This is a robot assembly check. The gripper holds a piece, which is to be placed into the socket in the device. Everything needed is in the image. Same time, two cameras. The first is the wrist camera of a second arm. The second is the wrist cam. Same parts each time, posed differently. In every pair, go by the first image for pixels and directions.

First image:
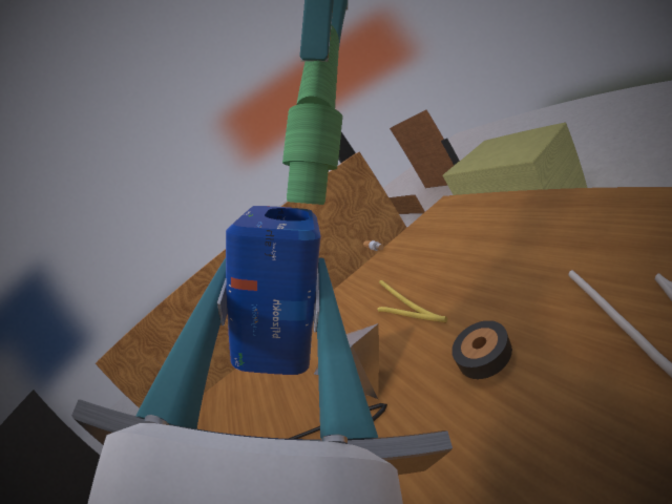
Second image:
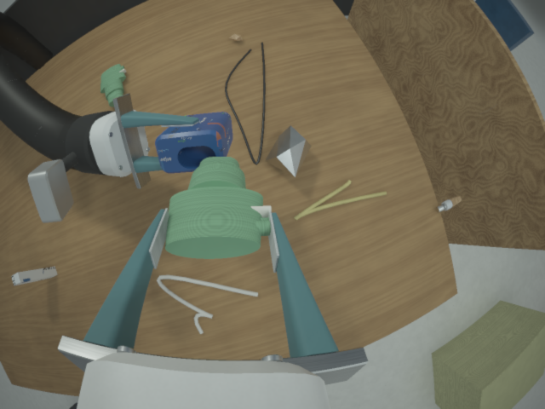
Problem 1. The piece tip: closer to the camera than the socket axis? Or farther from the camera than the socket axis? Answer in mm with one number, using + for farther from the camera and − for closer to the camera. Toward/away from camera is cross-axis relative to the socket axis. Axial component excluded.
16.9
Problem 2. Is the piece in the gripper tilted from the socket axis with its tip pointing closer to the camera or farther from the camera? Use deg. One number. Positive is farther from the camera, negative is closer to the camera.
-6
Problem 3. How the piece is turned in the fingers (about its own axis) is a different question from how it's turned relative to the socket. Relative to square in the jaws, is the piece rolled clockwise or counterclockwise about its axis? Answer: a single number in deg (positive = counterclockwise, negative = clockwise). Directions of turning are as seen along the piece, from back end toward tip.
3
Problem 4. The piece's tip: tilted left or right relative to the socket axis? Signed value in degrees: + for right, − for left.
-1
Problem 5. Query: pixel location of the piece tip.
(306,202)
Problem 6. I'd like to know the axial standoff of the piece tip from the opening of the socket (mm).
2.9 mm

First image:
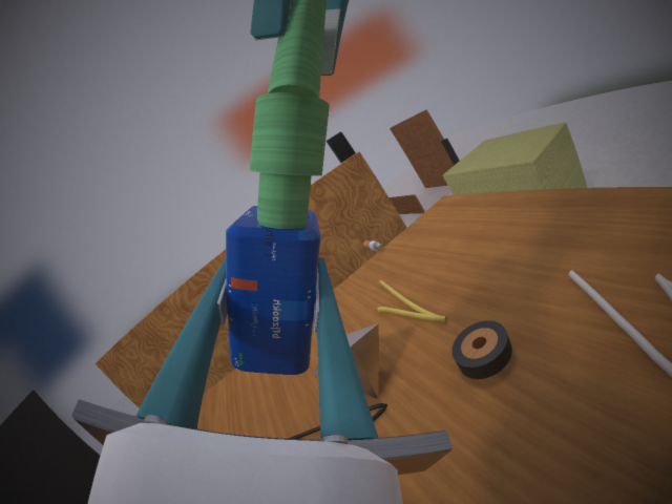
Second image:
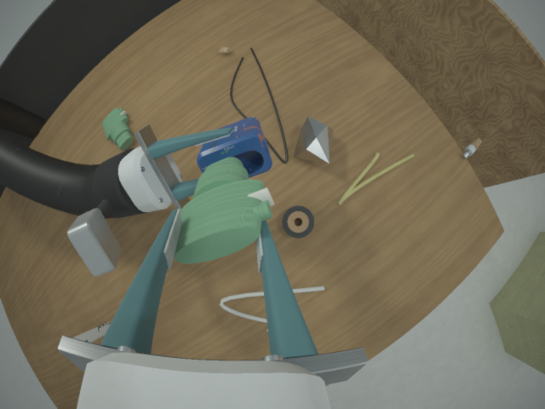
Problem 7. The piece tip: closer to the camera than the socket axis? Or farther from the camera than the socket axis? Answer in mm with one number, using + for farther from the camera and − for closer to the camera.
-15.2
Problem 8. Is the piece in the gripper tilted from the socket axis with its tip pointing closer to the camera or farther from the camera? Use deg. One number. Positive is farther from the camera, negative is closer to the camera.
0
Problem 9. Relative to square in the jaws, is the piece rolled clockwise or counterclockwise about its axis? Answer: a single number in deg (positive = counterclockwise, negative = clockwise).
26
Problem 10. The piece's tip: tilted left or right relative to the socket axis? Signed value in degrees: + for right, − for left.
0
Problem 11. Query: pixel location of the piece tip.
(282,220)
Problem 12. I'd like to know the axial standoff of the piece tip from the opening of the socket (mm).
0.1 mm

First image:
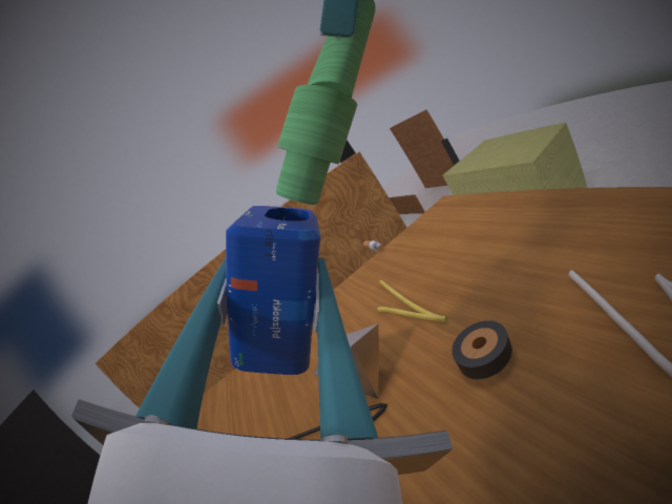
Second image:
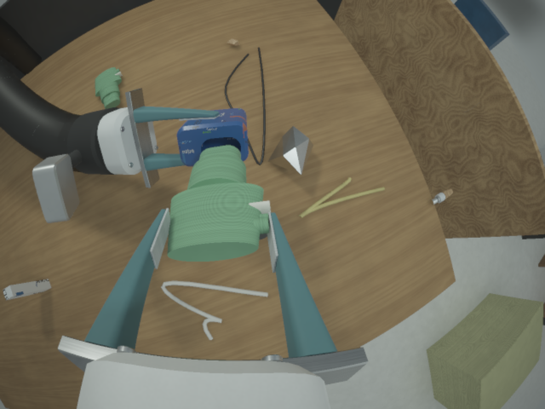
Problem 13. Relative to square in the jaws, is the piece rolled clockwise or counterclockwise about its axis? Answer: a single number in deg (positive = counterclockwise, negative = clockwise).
11
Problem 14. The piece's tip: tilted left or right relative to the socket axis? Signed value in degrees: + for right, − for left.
-11
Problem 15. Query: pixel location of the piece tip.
(295,196)
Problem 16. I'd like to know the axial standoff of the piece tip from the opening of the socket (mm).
7.4 mm

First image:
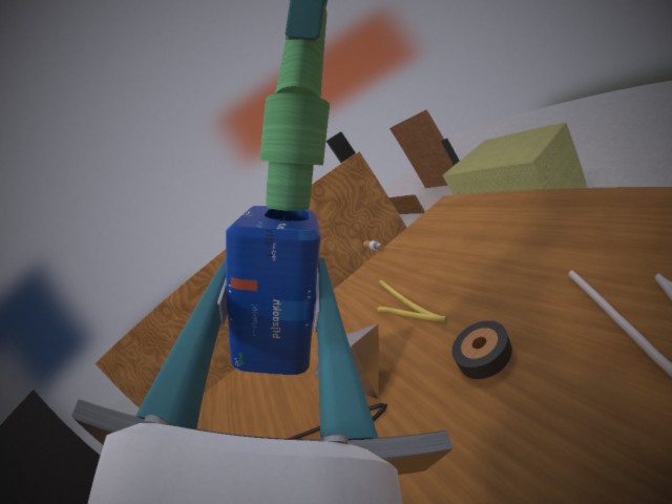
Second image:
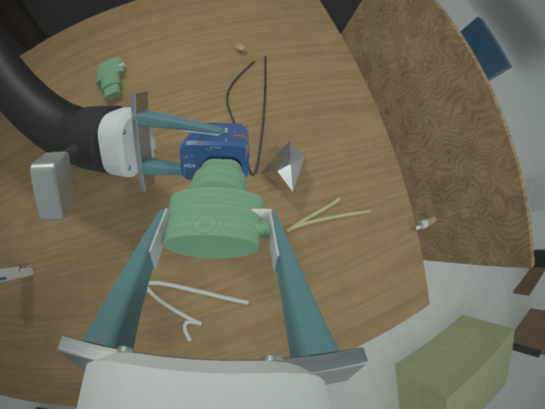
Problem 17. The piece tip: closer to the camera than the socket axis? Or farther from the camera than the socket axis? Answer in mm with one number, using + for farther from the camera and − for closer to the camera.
0.0
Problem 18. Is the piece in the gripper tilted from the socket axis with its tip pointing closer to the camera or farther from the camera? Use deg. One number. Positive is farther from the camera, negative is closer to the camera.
0
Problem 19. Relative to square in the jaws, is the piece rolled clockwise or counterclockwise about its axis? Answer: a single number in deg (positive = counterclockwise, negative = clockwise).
0
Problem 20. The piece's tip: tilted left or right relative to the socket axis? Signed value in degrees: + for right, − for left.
0
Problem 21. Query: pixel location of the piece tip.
(288,205)
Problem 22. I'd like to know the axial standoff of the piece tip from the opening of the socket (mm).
3.6 mm

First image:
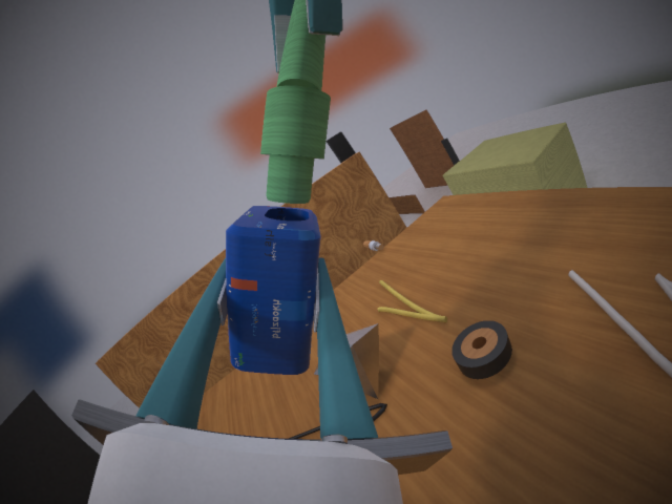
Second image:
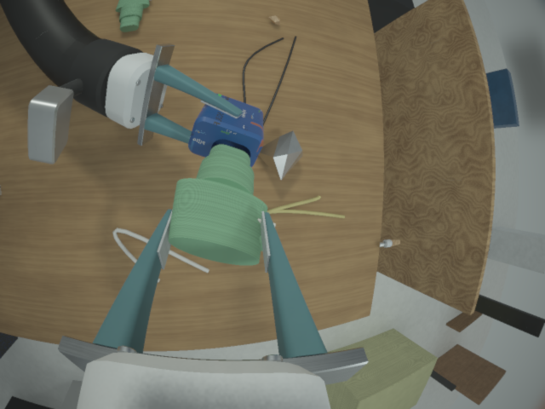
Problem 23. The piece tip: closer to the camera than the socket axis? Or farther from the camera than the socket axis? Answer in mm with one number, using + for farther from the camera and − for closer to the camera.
0.1
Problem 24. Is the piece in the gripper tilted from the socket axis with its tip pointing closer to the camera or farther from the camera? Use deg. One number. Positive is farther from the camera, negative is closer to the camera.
0
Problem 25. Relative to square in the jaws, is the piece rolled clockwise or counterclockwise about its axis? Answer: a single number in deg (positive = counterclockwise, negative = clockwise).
-17
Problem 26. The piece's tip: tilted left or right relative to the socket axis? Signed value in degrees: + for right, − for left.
0
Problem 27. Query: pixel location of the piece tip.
(288,198)
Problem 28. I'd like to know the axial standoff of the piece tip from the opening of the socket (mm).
6.3 mm

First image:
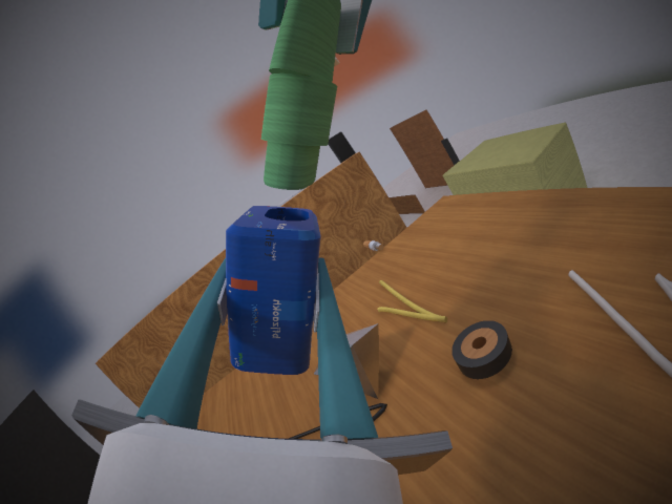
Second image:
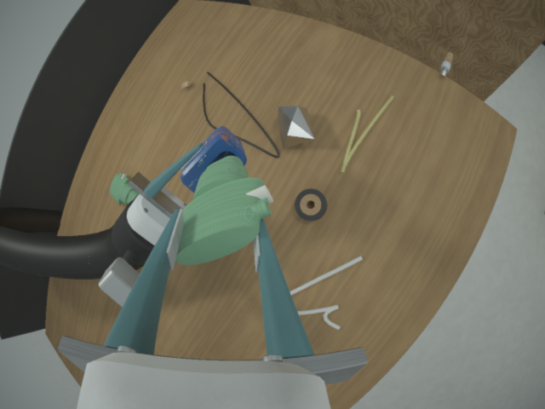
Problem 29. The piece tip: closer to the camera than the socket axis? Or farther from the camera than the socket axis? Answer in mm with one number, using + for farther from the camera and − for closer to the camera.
3.1
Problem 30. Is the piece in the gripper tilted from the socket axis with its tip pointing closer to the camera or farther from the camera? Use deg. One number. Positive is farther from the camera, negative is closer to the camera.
8
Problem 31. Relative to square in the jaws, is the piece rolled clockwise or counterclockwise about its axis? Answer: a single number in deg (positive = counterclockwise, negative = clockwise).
30
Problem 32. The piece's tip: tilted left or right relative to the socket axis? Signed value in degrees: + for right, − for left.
-2
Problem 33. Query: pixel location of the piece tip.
(290,182)
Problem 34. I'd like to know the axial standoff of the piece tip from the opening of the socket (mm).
12.7 mm
